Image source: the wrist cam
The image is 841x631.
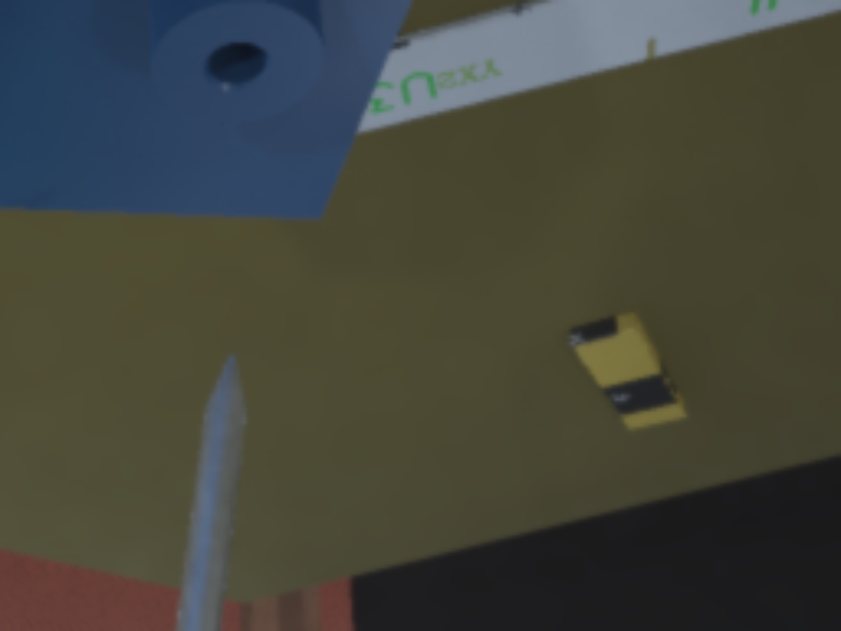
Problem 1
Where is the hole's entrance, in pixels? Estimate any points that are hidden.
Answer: (237, 67)
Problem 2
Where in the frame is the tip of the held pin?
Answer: (232, 356)
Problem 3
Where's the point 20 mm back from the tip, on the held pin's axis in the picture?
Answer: (205, 576)
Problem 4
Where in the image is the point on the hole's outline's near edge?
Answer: (236, 45)
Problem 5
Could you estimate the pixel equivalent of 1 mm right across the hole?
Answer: 12.7
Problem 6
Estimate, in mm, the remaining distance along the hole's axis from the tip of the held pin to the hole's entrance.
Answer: 19 mm
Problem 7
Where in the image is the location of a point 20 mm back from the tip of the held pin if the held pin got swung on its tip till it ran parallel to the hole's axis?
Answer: (242, 582)
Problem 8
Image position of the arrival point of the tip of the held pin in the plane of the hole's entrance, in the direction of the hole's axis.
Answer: (224, 162)
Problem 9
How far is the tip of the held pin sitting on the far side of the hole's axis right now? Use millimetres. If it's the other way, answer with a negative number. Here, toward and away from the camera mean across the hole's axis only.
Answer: 12
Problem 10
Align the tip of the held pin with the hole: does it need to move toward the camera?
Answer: yes
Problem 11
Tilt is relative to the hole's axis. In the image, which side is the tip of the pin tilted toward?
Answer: Right
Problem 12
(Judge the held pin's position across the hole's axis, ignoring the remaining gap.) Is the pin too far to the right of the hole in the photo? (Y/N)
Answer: N
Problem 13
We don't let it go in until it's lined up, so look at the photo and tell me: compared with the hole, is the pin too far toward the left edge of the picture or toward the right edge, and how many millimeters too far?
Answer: Toward the left edge, 1 mm
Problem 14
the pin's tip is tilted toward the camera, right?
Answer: no
